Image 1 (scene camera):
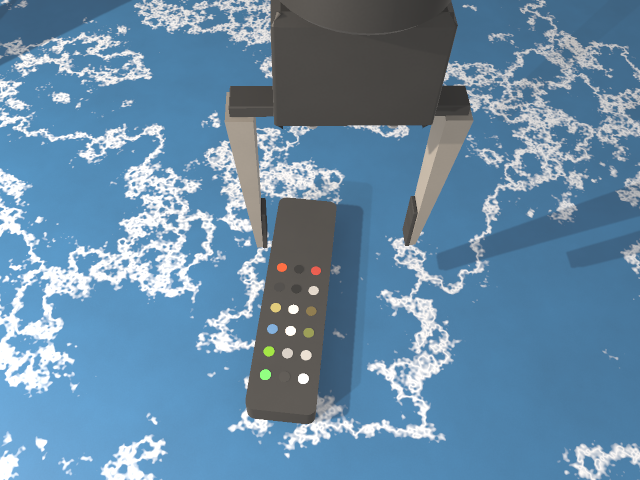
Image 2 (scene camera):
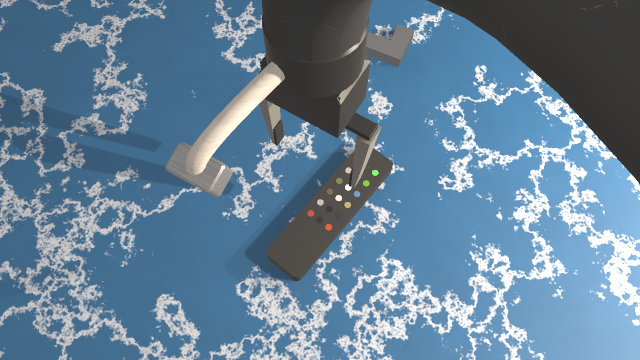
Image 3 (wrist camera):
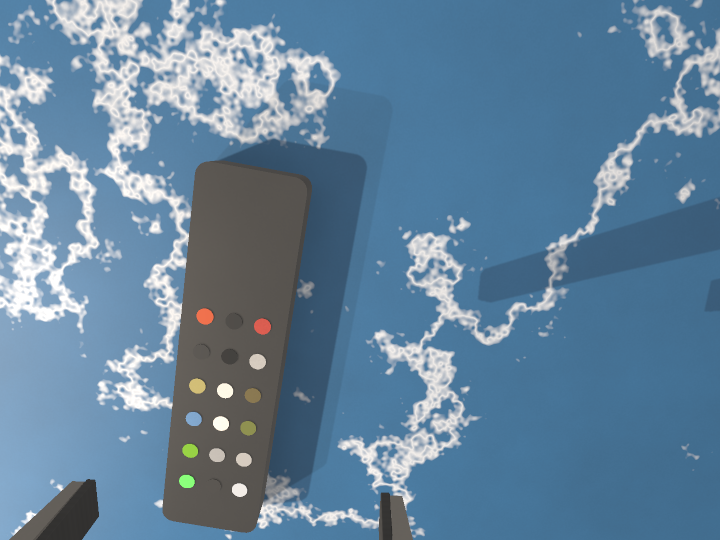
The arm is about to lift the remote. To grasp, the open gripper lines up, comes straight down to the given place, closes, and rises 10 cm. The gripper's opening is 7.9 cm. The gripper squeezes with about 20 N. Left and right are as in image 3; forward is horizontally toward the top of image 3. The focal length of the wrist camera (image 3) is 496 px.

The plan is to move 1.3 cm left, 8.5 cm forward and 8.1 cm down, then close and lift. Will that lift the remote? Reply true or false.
true

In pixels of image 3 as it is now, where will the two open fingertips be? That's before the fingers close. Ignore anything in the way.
[145, 172] and [344, 180]

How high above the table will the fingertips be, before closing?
1.1 cm

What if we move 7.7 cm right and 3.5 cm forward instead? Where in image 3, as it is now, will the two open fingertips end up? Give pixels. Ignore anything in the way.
[371, 385] and [675, 398]

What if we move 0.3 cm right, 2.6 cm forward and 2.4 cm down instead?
[136, 373] and [387, 384]
